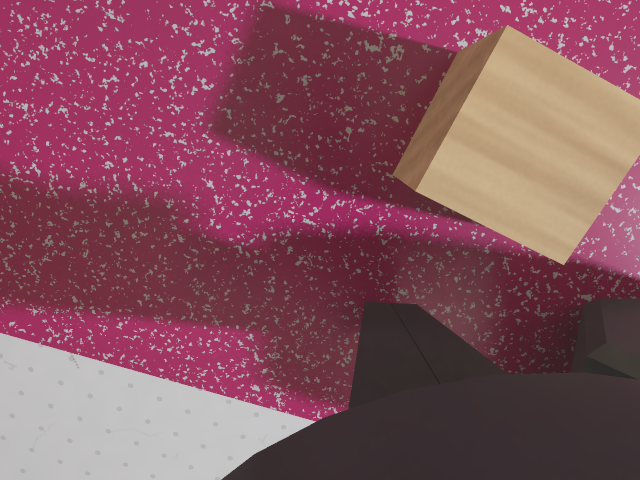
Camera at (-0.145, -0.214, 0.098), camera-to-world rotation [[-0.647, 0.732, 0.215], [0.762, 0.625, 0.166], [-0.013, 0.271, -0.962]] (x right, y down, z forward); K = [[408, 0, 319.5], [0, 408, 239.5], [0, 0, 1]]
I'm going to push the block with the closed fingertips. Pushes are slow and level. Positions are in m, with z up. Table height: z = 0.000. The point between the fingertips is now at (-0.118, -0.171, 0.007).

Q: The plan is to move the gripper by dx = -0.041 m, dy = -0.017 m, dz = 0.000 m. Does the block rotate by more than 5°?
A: Yes

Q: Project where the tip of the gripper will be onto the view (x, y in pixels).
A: (458, 159)

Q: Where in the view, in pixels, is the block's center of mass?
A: (506, 149)

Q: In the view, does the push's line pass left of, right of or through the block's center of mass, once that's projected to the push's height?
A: Left of it
